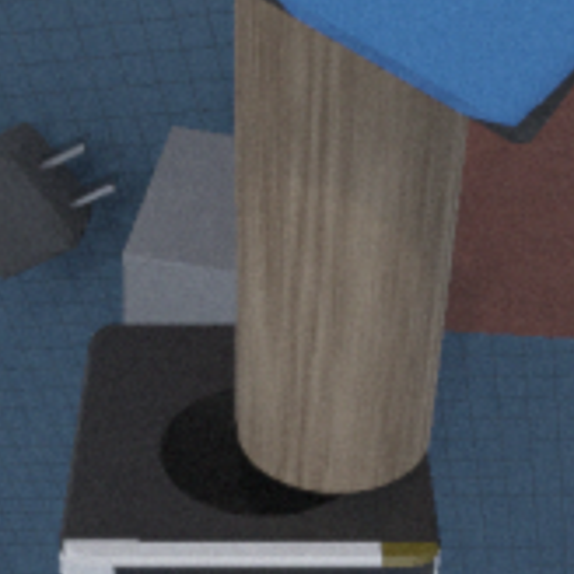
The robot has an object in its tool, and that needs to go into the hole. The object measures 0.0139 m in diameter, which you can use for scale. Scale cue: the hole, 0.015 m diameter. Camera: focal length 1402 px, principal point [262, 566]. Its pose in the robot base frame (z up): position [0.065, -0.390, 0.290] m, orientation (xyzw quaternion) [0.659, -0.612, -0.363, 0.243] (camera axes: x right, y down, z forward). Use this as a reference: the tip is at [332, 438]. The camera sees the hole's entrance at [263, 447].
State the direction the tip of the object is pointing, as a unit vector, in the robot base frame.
[-1.00, 0.00, 0.09]

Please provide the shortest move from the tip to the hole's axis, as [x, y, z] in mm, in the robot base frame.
[0.2, 4.8, 1.6]

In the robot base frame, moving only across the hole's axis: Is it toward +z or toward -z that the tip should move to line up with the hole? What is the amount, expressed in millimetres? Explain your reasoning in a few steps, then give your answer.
Move to the right ≈ -5.0 mm, along [-0.02, -0.99, -0.14]
Move further from the camera ≈ -0.9 mm, along [-0.12, 0.14, -0.98]
z: -5.0 × -0.14 + -0.9 × -0.98 = 1.6 mm
Answer: 1.6 mm +z

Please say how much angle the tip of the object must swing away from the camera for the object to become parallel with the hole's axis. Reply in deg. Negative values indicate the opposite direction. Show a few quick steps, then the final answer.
If it were straight, the object would be seen about 52° from end-on
It's seen about 50° from end-on
Its rear end leans 52 - 50 = 2° nearer to the camera, so its tip points further from the camera
Answer: -2

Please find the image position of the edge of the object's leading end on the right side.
[413, 440]

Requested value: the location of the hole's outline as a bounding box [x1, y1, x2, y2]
[159, 386, 366, 516]

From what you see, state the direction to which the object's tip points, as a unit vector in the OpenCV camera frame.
[-0.01, 0.70, 0.72]

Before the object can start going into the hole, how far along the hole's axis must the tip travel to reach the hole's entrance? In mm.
0.4 mm

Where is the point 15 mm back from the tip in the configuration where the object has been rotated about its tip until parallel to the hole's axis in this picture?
[343, 257]
